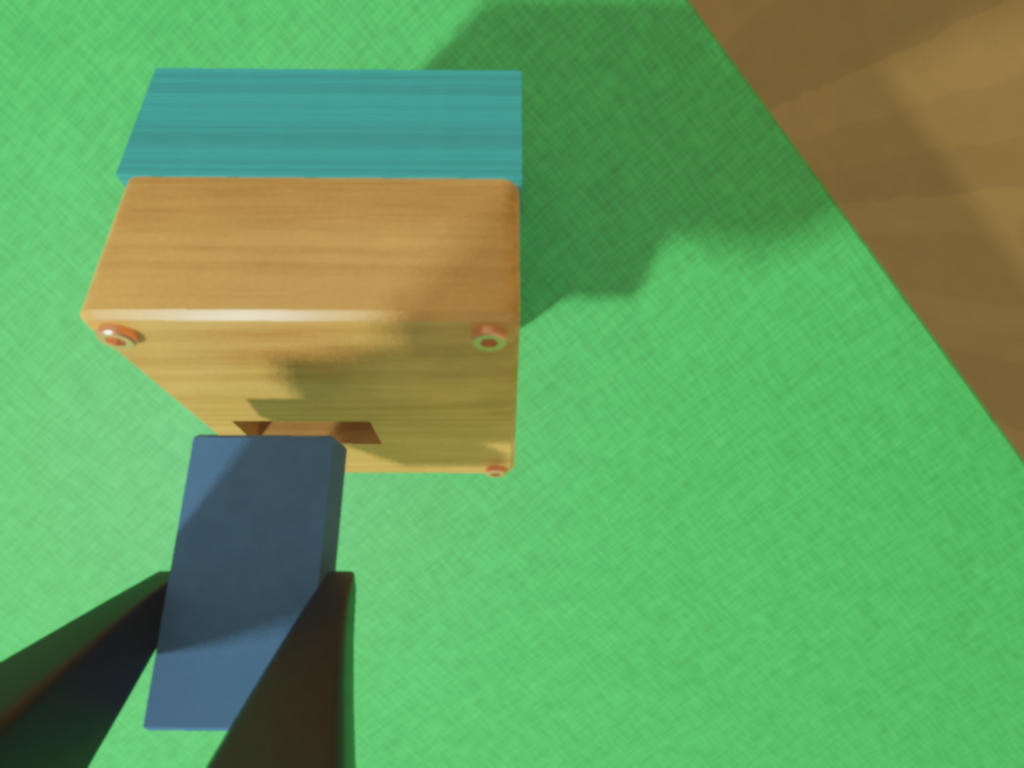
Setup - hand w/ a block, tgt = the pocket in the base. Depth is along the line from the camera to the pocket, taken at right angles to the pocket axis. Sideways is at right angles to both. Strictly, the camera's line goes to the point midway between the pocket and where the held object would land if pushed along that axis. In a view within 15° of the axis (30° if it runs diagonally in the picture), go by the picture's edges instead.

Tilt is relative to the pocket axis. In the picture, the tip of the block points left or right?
left
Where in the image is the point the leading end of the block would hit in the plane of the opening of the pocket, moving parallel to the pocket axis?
[281, 396]
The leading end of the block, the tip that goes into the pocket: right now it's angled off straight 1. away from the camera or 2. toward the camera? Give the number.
2
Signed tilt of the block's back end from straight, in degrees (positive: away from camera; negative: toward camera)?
+7°
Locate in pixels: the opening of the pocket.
[310, 432]
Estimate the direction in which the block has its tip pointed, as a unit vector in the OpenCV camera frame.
[0.01, -0.95, 0.31]
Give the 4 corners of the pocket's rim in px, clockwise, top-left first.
[231, 421], [369, 421], [381, 443], [255, 443]
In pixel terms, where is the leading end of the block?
[273, 440]
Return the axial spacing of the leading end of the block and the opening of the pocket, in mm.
10.1 mm
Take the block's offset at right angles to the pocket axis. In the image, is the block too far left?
Yes
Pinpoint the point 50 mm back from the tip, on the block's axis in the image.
[239, 701]
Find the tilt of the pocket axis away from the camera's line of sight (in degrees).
70°
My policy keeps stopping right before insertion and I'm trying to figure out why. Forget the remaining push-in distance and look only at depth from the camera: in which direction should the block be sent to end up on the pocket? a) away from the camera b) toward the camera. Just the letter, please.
a
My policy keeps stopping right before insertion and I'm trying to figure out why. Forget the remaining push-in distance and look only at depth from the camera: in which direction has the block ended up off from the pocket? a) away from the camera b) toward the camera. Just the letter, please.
b
